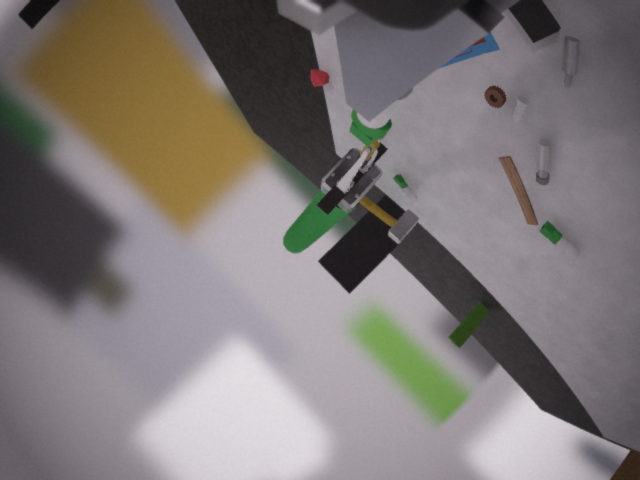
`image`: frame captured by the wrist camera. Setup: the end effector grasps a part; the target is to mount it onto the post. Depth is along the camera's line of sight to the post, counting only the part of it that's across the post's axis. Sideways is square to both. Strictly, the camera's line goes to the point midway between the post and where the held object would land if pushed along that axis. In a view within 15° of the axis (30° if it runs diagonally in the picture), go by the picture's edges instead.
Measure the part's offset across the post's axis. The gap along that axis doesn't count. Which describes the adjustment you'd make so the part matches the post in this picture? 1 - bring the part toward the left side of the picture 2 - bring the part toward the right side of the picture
2

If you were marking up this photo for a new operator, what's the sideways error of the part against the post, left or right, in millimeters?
Left, 10.2 mm

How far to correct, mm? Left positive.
-10.2 mm

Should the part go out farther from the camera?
Yes
